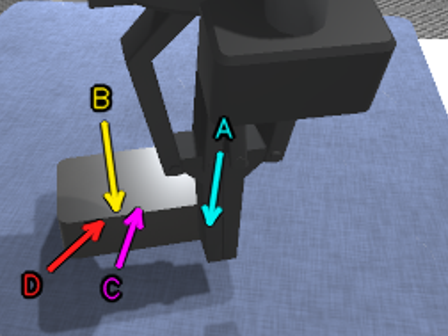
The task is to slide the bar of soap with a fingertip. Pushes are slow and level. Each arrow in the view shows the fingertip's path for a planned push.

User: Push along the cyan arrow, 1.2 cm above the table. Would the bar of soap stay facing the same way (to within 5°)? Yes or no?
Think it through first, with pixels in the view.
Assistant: The push goes from (220, 154) to (209, 222).
In the view, it goes mostly down.
The center of mass is at (138, 196).
The push's line passes right of the center of mass.
Pushing down, right of the center of mass, turns it clockwise.
Answer: No
